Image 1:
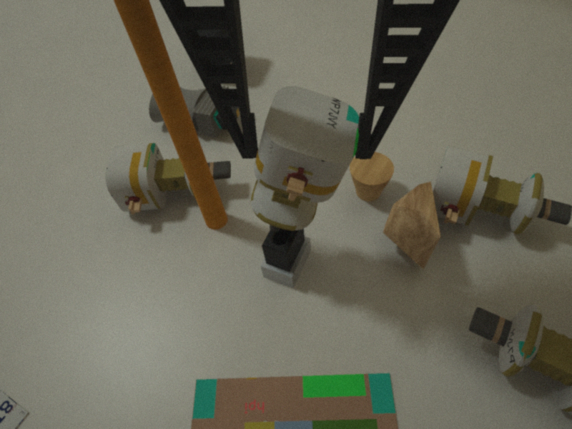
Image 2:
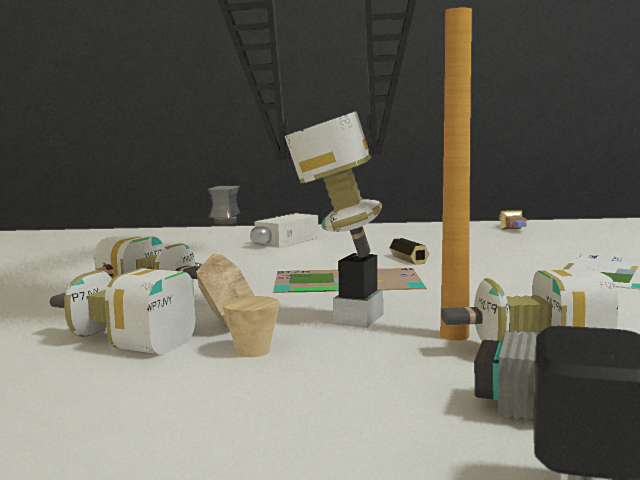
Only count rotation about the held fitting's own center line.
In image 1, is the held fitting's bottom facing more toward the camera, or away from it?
Away

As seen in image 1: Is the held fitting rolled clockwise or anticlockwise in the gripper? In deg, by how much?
9.5° clockwise
